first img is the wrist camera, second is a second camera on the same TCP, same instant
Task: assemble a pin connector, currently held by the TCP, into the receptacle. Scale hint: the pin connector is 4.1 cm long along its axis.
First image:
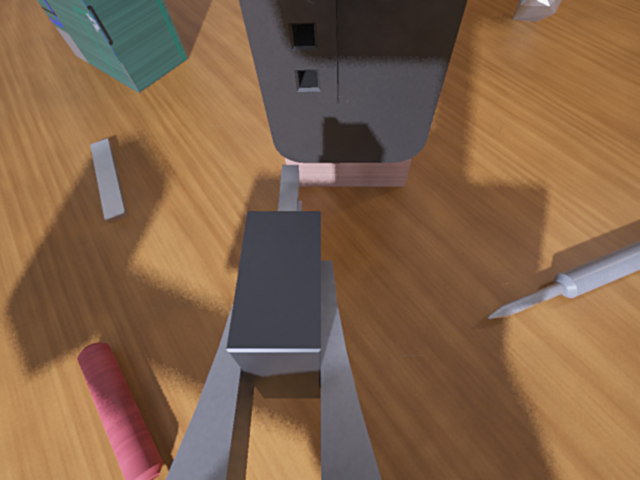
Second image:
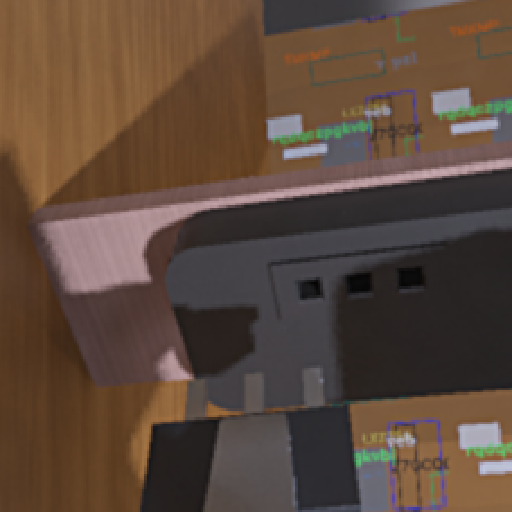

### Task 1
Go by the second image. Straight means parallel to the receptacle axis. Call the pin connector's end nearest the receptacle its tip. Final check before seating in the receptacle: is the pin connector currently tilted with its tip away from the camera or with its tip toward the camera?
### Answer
It is tilted with its tip 2° toward the camera.
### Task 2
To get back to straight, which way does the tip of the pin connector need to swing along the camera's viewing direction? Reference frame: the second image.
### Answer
Away from the camera
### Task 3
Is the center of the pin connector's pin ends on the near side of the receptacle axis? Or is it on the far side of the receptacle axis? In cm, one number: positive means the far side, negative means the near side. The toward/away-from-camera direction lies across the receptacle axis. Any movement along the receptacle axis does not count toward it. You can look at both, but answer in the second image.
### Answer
0.26
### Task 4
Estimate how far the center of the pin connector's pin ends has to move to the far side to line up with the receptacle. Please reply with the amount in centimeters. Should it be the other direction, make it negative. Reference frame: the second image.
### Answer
-0.26
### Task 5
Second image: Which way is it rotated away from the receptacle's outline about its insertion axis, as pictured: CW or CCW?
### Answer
CW
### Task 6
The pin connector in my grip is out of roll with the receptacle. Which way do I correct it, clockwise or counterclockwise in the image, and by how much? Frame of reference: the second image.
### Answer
Counterclockwise, by 3°.
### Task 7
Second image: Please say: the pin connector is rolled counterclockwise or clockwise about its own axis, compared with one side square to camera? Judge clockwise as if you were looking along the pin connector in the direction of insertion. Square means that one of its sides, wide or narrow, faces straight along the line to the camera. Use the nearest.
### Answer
counterclockwise
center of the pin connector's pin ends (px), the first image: (294, 205)
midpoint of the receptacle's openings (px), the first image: (303, 37)
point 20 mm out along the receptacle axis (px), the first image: (297, 91)
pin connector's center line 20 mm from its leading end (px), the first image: (290, 277)
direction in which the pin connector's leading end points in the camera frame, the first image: [0.00, -0.83, 0.56]
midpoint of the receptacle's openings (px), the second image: (359, 285)
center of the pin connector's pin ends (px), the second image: (254, 380)
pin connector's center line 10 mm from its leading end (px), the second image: (254, 413)
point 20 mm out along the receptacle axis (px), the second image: (358, 335)
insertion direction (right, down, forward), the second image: [0.10, -0.69, 0.72]
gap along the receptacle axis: 3.51 cm
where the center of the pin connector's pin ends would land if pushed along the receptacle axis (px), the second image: (269, 288)
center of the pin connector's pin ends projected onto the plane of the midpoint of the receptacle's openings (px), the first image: (303, 108)
